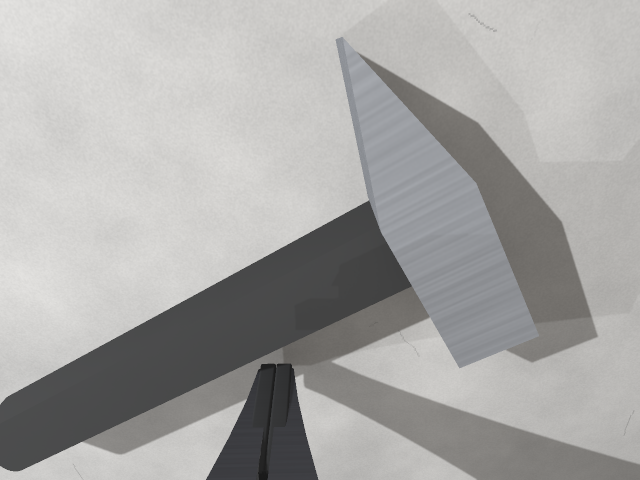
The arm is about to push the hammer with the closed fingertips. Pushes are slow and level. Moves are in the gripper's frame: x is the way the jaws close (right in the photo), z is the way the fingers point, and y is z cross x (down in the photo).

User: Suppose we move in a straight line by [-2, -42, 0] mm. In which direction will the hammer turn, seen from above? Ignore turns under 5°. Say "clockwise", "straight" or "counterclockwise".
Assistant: clockwise
